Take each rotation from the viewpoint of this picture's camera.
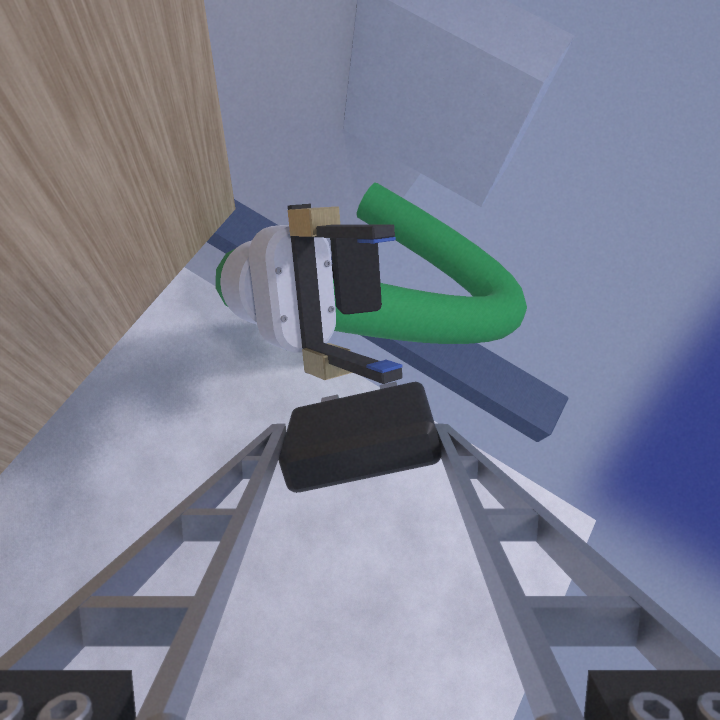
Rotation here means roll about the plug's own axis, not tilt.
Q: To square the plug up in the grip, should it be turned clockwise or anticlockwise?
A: clockwise
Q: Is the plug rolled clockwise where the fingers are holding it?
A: no
